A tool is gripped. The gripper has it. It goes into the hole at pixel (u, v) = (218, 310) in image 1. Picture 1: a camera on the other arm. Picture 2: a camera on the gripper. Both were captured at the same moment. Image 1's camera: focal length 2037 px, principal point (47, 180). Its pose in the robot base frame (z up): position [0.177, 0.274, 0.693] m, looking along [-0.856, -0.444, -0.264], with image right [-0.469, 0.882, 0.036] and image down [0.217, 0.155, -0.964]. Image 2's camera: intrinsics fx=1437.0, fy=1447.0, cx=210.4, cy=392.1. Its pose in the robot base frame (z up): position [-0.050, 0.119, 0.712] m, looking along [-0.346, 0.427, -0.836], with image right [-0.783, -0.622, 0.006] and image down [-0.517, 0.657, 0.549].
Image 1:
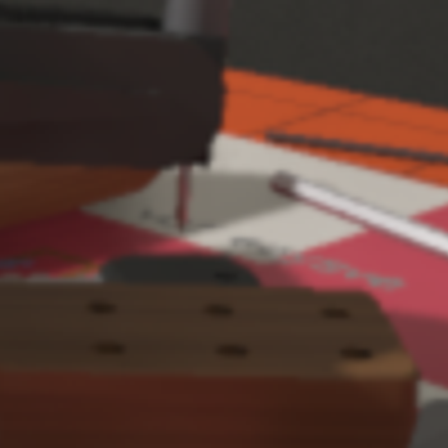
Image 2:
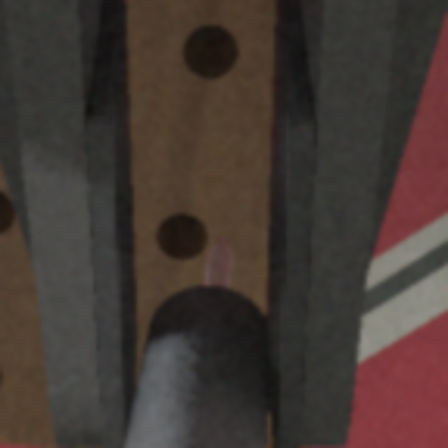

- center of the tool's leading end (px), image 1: (180, 233)
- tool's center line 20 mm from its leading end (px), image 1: (190, 102)
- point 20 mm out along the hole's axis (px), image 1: (226, 178)
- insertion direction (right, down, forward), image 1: [-0.04, 0.96, 0.26]
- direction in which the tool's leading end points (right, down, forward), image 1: [-0.05, 0.94, 0.33]
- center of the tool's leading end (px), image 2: (222, 238)
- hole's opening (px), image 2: (182, 237)
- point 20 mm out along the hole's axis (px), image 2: (179, 356)
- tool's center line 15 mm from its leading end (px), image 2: (210, 334)
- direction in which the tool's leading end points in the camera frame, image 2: [0.07, -0.55, 0.83]
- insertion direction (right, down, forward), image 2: [-0.01, -0.55, 0.84]
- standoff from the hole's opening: 10.7 mm
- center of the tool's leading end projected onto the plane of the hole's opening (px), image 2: (221, 181)
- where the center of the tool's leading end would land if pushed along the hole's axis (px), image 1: (176, 303)
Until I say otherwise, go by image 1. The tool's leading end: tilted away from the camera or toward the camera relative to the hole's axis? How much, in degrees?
away, 4°
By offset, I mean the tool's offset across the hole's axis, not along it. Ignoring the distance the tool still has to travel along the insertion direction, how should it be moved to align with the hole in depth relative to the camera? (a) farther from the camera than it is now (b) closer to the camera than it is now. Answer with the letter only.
b
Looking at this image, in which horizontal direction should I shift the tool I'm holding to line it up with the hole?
To the right.
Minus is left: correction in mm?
6.1 mm
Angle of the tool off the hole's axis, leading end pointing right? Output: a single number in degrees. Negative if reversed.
-1
